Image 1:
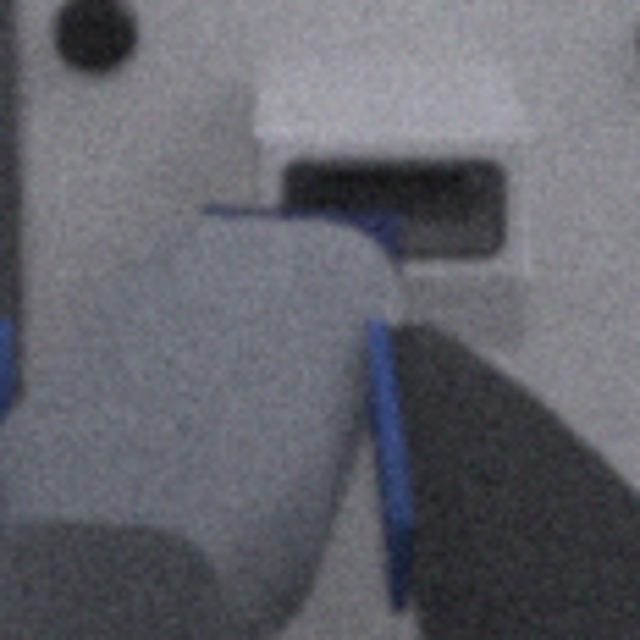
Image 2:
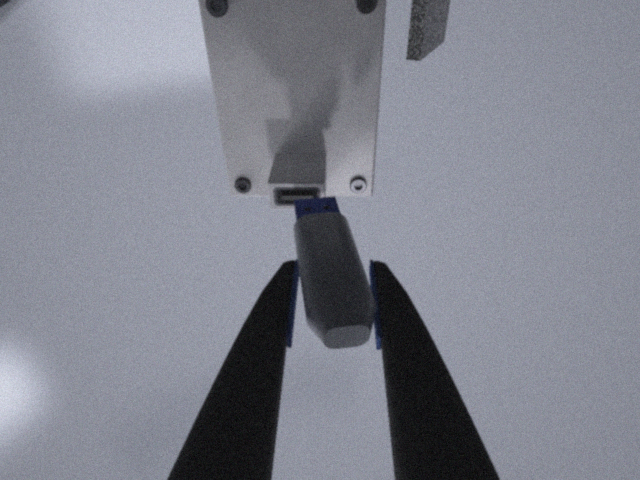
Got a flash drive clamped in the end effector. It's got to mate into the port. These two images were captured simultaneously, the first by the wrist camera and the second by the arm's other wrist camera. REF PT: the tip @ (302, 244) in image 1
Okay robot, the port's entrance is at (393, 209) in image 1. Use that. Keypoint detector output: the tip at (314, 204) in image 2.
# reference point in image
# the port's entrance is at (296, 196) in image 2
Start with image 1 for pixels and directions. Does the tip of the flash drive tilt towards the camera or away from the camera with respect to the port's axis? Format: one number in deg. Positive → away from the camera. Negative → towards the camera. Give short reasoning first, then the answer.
Tip at (302, 244)
30 mm back along its center line: (200, 425)
If it were straight, that would be at (310, 438)
The difference has a component of 21.8 px towards the camera
At about 20.03 px/mm, that's 21.8 / 20.03 = 1.1 mm
Its back end leans asin(1.1 / 30) = 2° that way, so its tip points away from the camera
Final answer: 2
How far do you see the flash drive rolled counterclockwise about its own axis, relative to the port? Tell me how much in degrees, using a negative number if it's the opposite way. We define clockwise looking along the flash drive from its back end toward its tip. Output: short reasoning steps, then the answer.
Across its tip, its midline runs from (203, 239) to (403, 249)
Matched to the port, that would run from (203, 239) to (403, 249)
So it's rolled about 0°
Final answer: 0
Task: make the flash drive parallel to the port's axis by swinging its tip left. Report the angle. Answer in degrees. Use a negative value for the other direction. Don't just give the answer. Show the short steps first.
Tip at (302, 244)
30 mm back along its center line: (200, 425)
If it were straight, that would be at (310, 438)
The difference has a component of 107.6 px left
At about 21.54 px/mm, that's 107.6 / 21.54 = 5.0 mm
Its back end leans asin(5.0 / 30) = 10° that way, so its tip points right
Final answer: 10
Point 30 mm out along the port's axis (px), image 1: (424, 384)
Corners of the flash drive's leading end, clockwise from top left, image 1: (203, 203), (403, 213), (402, 286), (203, 275)
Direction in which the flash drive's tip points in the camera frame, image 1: [0.08, -0.23, 0.97]
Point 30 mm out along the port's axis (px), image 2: (287, 260)
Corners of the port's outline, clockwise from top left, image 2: (275, 189), (317, 189), (317, 203), (276, 203)
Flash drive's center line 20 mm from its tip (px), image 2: (325, 246)
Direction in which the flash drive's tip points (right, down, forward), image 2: [-0.12, -0.60, 0.79]
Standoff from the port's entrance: 5.2 mm
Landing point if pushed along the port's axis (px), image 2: (315, 194)
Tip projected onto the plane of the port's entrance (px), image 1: (301, 219)
